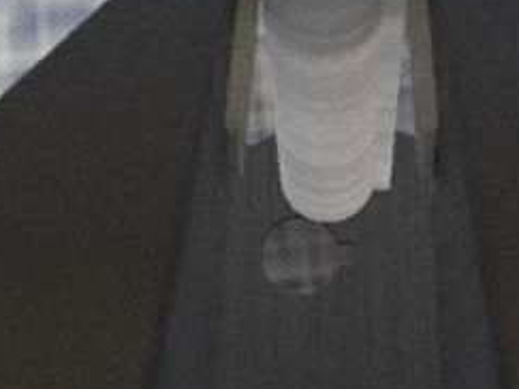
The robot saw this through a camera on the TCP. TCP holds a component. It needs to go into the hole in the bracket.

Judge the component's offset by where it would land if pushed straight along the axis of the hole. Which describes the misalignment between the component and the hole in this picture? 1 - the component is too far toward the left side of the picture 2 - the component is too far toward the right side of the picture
2
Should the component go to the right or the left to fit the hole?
It should go to the left.
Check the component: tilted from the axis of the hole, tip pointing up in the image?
no
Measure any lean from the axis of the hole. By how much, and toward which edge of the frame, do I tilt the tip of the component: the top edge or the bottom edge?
6° toward the top edge
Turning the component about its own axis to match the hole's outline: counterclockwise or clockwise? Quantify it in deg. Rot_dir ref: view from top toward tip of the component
2° counterclockwise
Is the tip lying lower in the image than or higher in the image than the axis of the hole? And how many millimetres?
0.7 mm higher
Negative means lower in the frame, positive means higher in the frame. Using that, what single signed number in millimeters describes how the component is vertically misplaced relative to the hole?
+0.7 mm
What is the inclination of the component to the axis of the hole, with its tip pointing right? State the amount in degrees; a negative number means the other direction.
1
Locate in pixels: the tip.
[327, 177]
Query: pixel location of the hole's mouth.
[300, 254]
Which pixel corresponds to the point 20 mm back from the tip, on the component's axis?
[326, 117]
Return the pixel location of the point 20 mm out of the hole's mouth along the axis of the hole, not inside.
[297, 226]
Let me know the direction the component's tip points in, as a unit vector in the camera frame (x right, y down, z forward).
[0.00, 0.46, 0.89]
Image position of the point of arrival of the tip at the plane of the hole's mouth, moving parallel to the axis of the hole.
[327, 249]
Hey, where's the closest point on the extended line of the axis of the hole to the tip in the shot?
[294, 183]
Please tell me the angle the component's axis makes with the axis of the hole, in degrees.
6
